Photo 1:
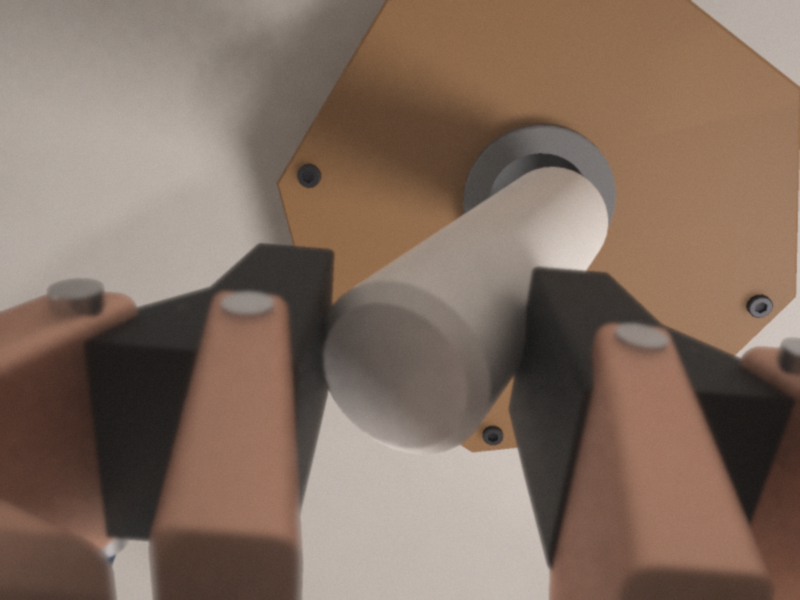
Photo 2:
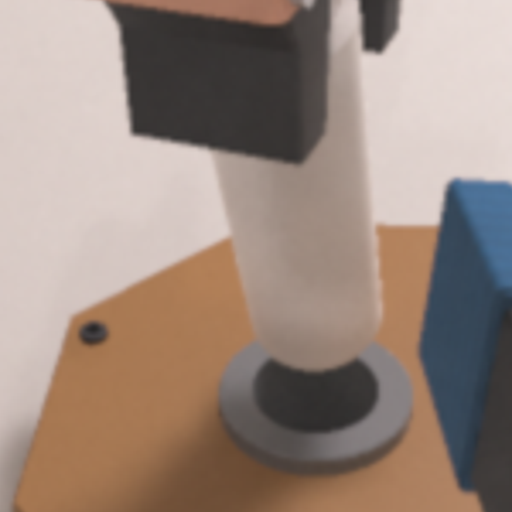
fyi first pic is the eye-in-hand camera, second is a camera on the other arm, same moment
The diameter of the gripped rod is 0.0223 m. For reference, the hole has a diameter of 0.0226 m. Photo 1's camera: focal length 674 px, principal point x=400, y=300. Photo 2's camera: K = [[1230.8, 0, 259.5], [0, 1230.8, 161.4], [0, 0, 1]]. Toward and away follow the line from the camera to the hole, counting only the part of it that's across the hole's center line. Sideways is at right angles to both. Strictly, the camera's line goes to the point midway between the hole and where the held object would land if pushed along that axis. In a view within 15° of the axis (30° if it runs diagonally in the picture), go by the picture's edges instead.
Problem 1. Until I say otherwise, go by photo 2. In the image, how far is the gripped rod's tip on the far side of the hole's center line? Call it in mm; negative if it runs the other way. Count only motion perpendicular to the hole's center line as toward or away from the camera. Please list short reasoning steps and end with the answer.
Photo 2: tip at x=317, y=317, hole at x=315, y=387
Photo 1: tip at x=554, y=219, hole at x=538, y=202
Let g be the gap along the axis, d the offset away from photo 2's camera, and s the offset to the right in photo 2
s ≈ 0.1 mm
In photo 2 it looks 11.8 mm out along the axis: 0.74 g + 0.68 d = 11.8
In photo 1 it looks 1.9 mm across the axis (right is positive): 0.98 d - 0.18 s = 1.9
Solving: g = 14.1 mm, d = 2.0 mm
Answer: 2.0

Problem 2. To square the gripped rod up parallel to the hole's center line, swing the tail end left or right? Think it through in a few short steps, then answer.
Tip at x=317, y=317
30 mm back along its center line: x=301, y=215
If it were straight, that would be at x=319, y=170
The difference has a component of 17.4 px left
At about 6.44 px/mm, that's 17.4 / 6.44 = 2.7 mm
Its tail end leans asin(2.7 / 30) = 5° that way, so its tip points right
Answer: right

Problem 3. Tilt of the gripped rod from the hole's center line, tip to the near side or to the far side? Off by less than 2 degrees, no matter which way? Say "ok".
far side
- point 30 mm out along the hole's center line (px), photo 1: x=553, y=244
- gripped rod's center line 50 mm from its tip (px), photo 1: x=470, y=301
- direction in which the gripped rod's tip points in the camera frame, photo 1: [0.44, -0.34, 0.83]
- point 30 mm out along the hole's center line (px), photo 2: x=317, y=250
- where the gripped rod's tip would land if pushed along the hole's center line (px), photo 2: x=316, y=380
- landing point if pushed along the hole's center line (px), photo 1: x=547, y=201
